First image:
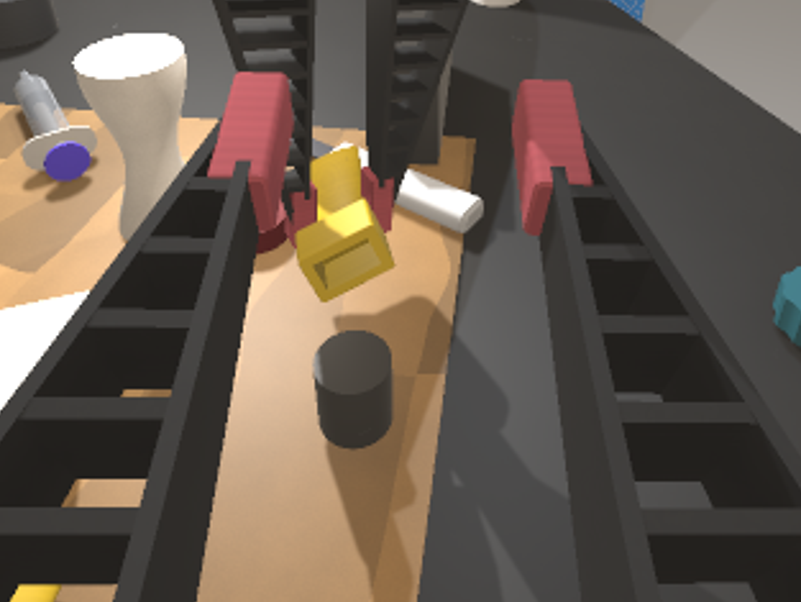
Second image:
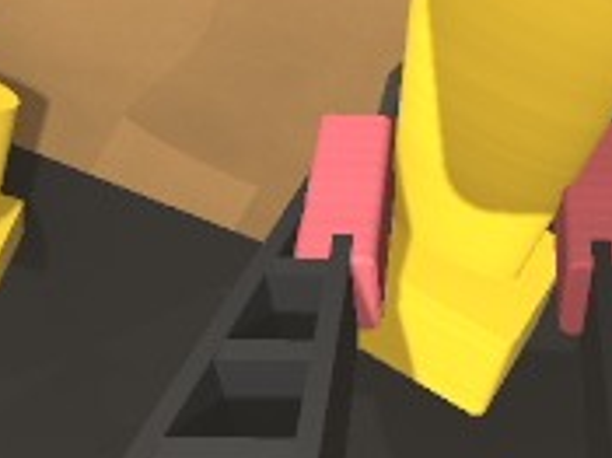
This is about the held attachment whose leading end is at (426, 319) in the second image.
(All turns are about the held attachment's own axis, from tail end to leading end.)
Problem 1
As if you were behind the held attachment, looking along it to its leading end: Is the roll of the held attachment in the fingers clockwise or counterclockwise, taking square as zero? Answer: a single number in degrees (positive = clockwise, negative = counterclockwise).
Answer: 27

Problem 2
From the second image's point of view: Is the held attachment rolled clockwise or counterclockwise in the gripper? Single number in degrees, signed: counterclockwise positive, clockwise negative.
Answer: -27
